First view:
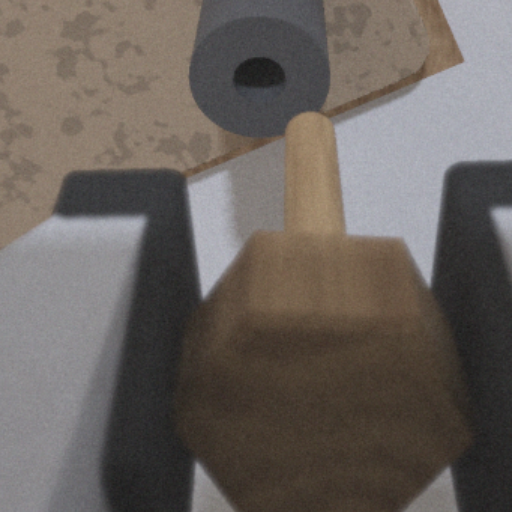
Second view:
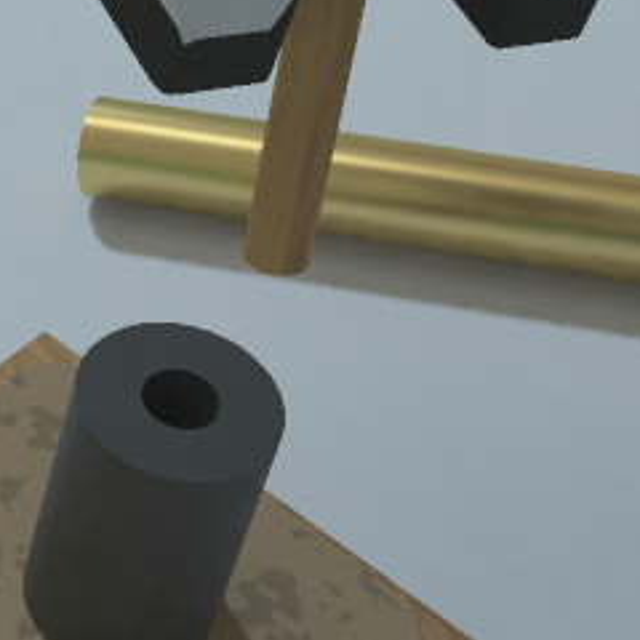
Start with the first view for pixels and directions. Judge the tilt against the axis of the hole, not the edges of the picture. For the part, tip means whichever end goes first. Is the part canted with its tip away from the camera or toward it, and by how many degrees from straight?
Tip away from the camera, 9°
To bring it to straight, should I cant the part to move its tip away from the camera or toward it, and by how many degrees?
Tip toward the camera, 9°
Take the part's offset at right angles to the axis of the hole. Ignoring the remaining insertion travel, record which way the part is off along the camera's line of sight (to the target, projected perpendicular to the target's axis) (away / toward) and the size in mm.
Toward, 1.1 mm
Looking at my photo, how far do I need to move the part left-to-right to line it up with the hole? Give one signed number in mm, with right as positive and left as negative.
-4.8 mm
